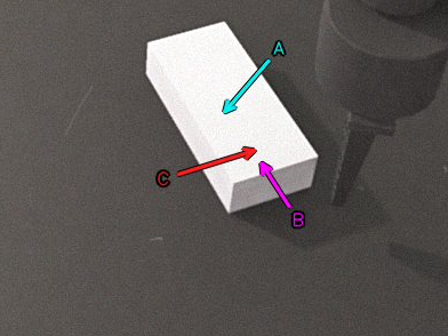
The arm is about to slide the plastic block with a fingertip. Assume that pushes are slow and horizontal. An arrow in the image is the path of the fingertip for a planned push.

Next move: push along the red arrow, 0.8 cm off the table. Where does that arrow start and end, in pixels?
From (178, 174) to (253, 150)

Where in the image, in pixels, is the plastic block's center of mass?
(226, 112)

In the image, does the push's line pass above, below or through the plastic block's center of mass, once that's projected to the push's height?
Below it

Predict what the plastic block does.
It slides, and turns counterclockwise by about 30° (seen from above).
